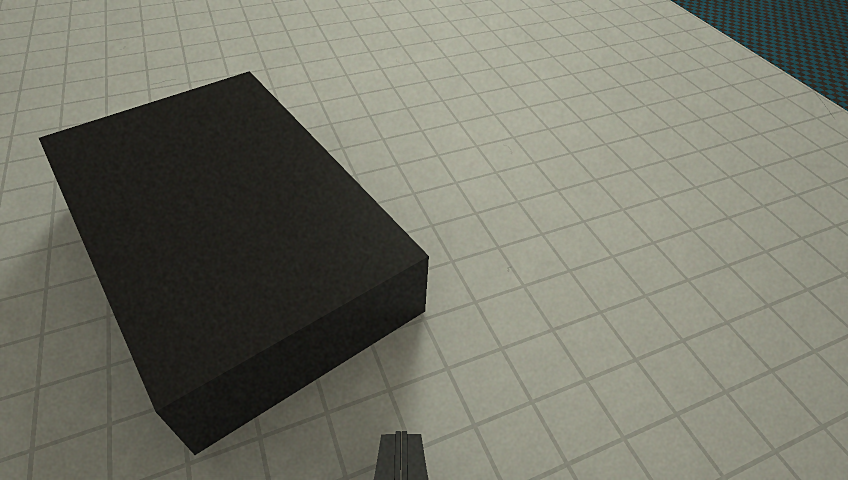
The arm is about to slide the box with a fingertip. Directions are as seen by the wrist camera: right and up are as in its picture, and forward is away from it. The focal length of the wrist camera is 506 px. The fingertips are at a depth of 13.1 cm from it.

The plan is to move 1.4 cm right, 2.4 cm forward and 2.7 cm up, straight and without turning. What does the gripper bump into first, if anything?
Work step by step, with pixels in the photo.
Path of the gripper's tip: [401, 449] to [451, 329]
Height above the table: 1.2 cm to 1.2 cm
Nothing is in the way.
Answer: Nothing
